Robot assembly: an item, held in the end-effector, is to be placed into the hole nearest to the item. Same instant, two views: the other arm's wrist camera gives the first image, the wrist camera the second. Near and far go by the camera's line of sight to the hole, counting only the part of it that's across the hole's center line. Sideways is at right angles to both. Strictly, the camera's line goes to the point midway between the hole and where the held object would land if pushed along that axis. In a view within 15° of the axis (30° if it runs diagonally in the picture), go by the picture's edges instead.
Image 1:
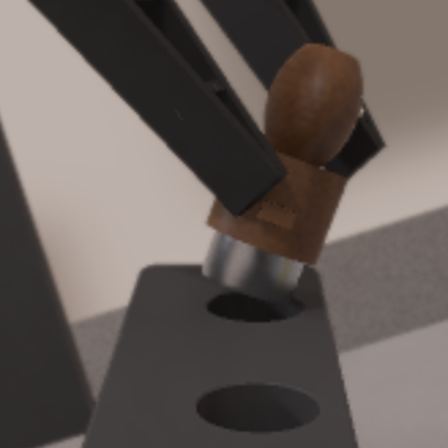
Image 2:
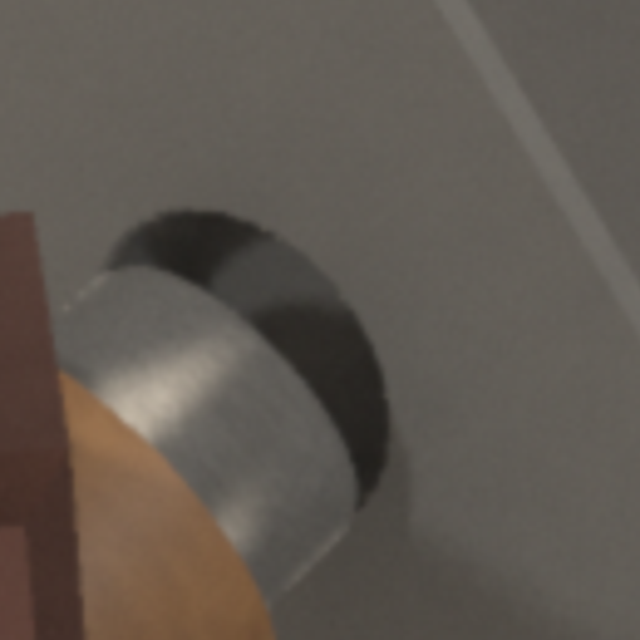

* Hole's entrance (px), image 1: [255, 305]
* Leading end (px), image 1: [244, 288]
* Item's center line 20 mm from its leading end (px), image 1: [285, 176]
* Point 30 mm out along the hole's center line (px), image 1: [256, 130]
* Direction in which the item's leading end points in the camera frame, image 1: [-0.35, 0.94, 0.07]
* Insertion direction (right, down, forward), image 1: [0.00, 0.97, 0.23]
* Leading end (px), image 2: [227, 396]
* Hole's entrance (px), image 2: [235, 374]
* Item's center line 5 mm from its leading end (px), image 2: [152, 467]
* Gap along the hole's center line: 3 mm
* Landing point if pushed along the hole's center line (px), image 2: [266, 368]
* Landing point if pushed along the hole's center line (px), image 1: [244, 305]

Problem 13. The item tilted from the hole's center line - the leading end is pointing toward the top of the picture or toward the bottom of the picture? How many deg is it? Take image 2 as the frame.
6° up

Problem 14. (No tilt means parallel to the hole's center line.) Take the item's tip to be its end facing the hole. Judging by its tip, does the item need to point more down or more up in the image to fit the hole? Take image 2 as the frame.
down

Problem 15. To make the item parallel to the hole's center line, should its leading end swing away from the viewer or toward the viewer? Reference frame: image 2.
Away

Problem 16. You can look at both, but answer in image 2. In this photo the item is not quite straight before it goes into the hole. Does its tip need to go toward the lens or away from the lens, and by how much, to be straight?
Away from the lens, 21°

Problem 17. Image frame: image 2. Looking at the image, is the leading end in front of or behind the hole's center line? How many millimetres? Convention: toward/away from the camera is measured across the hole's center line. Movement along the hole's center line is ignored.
2 mm in front

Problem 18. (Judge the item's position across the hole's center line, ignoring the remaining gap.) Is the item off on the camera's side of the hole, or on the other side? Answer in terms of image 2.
the camera's side
